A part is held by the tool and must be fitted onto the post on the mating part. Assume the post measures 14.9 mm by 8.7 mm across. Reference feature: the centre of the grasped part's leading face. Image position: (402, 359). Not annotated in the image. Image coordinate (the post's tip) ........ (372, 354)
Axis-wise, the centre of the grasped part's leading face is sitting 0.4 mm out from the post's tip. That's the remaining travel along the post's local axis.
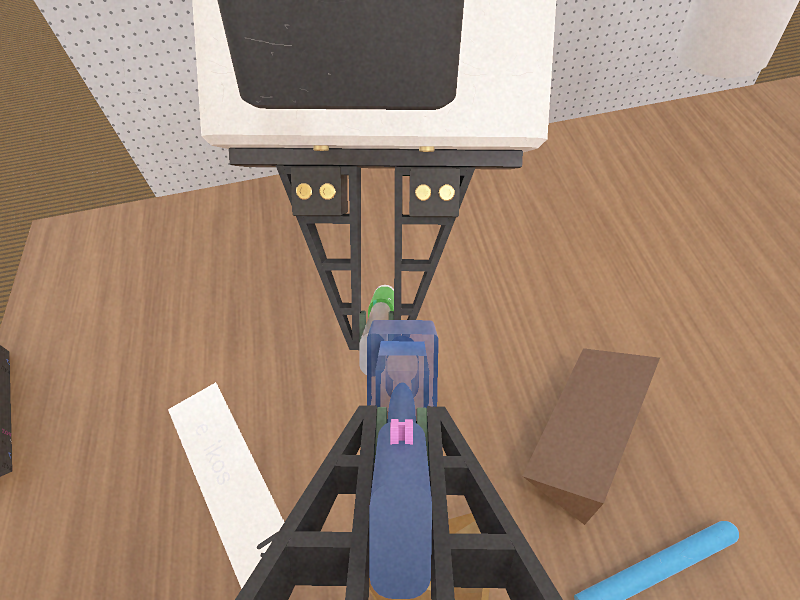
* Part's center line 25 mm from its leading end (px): (402, 382)
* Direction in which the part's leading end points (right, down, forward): [0.01, -0.15, 0.99]
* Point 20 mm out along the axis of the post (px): (368, 371)
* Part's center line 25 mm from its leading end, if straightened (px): (402, 382)
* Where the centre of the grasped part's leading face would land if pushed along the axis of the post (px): (402, 359)

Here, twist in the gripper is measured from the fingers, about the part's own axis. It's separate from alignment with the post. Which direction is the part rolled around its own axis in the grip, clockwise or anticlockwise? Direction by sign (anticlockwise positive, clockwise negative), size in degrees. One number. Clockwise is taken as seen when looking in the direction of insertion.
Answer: 0.0

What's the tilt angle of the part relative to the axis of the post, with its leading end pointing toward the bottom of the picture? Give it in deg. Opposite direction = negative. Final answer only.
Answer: 0.0

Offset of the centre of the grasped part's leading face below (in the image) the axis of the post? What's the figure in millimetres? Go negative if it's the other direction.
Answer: 1.6

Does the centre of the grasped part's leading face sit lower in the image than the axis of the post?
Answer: Yes
